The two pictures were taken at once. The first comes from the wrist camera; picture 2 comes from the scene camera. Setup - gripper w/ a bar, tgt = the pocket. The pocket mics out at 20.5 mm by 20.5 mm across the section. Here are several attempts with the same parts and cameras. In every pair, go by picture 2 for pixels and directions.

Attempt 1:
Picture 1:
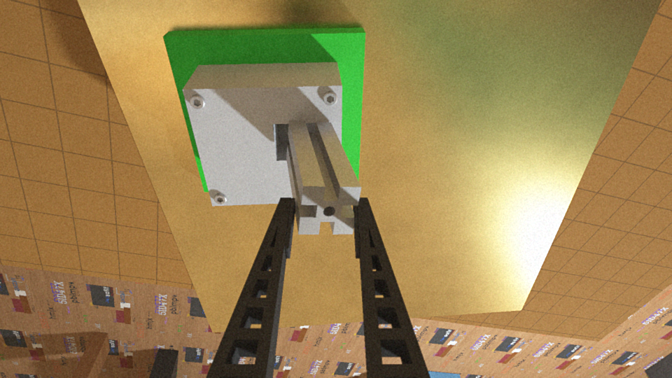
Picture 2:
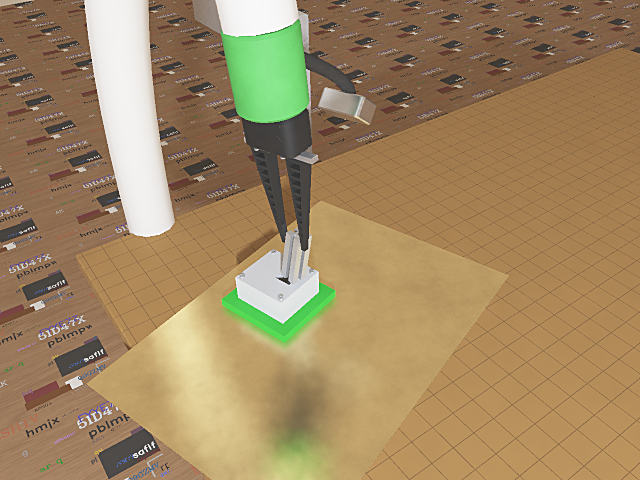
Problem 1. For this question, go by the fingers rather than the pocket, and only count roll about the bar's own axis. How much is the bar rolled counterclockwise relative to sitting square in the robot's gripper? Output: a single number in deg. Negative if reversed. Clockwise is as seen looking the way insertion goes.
-7
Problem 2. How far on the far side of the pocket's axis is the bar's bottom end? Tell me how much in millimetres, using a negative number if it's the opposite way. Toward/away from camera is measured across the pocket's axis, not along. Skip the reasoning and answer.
-3
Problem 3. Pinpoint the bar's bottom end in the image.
(293,276)

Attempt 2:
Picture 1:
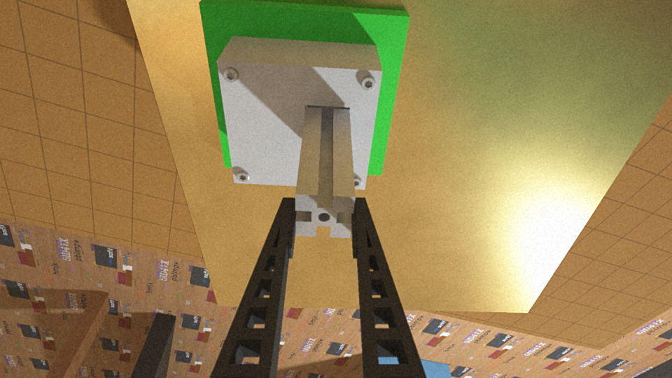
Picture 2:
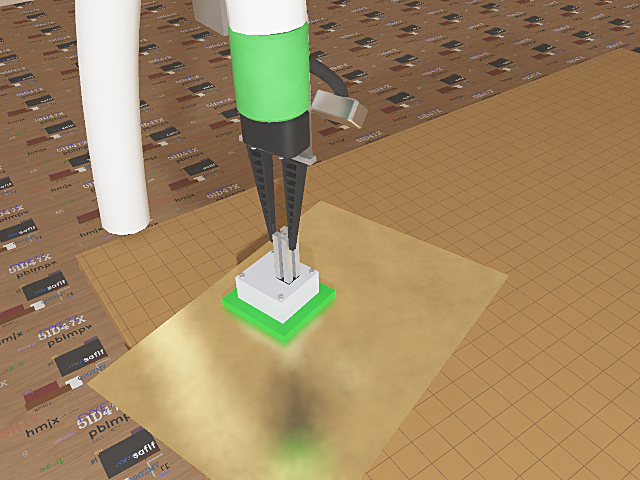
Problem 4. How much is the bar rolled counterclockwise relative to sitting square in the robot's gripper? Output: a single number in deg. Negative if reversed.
-3
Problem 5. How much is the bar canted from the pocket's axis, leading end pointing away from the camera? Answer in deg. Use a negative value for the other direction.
0
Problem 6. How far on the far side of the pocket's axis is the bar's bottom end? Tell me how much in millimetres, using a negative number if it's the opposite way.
0
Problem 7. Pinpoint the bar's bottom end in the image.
(287,275)

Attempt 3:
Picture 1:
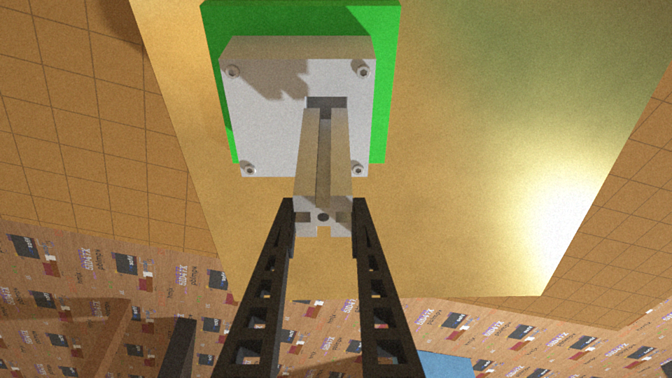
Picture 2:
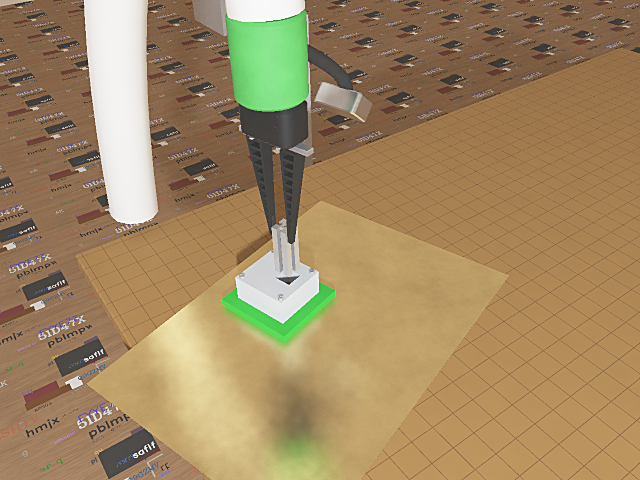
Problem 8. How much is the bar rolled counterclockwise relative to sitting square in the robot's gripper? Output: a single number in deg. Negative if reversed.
0
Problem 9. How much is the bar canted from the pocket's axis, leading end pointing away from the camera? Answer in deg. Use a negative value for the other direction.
0
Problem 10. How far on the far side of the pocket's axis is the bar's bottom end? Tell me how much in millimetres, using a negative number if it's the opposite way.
0
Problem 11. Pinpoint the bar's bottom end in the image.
(287,269)

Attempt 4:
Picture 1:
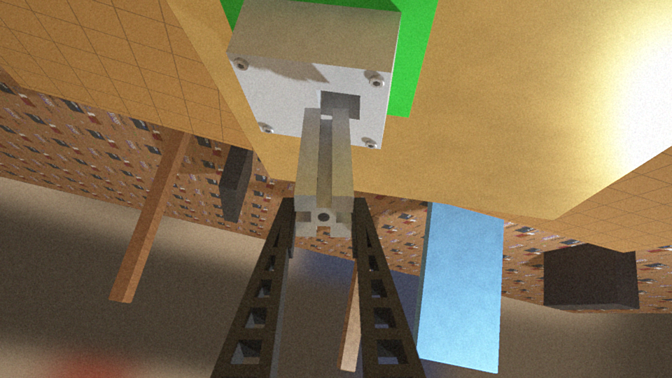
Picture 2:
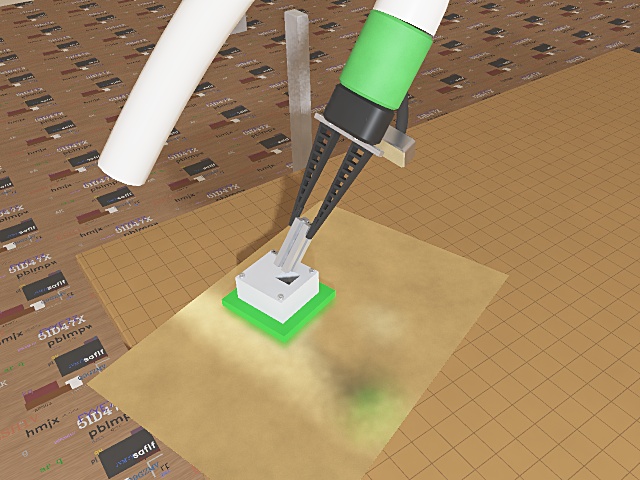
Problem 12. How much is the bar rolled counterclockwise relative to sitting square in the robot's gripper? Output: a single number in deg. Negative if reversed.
-2
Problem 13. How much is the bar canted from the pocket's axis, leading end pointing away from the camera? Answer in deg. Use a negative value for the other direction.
-15
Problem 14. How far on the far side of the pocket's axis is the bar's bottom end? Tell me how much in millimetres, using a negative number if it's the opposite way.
+2
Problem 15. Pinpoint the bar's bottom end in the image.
(284,267)

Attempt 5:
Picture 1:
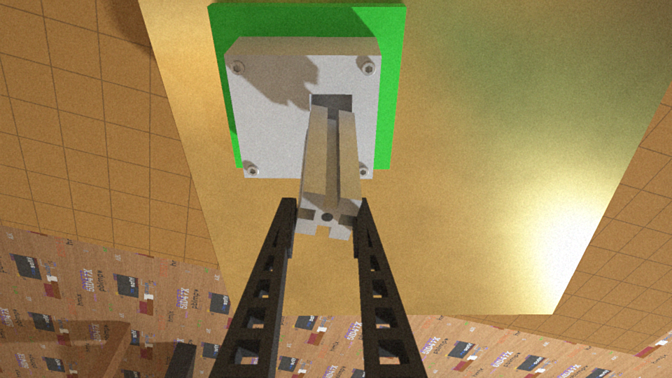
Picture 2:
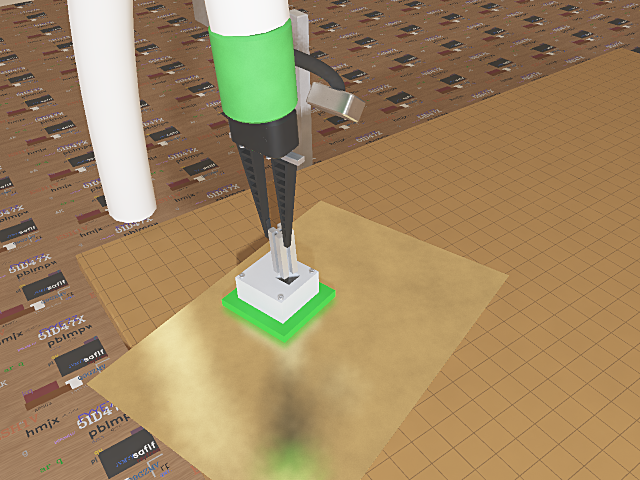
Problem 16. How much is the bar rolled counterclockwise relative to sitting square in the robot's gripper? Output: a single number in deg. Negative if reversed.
-12
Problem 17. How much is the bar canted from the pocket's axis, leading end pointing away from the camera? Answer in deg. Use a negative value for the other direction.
+4
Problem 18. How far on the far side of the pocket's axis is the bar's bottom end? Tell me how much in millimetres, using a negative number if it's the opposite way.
-1
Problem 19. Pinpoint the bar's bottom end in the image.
(285,270)
